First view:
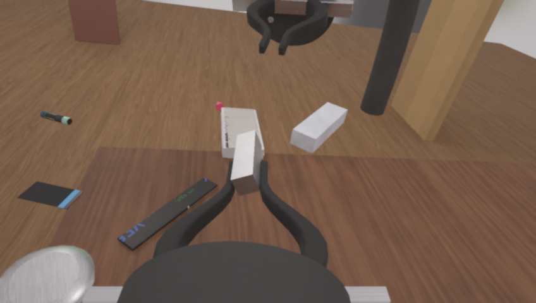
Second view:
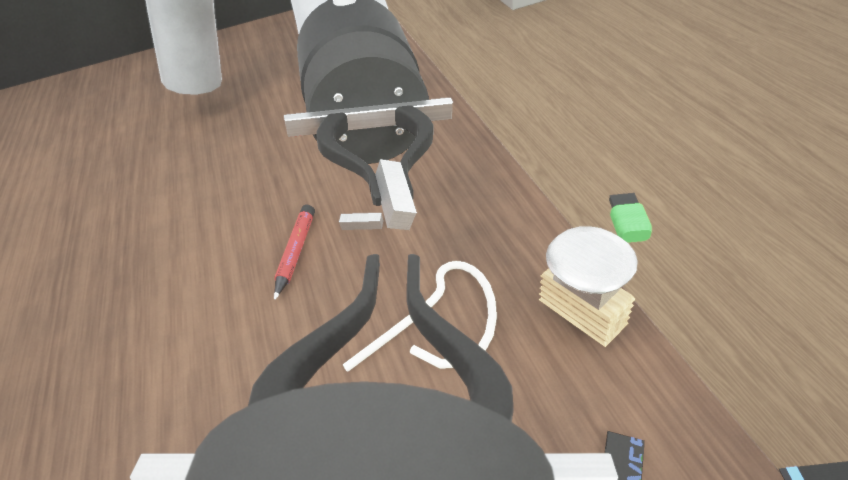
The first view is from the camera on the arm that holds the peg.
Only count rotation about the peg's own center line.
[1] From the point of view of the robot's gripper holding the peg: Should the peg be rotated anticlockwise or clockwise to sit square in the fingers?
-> clockwise
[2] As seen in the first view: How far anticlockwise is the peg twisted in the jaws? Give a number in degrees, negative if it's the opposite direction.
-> 19
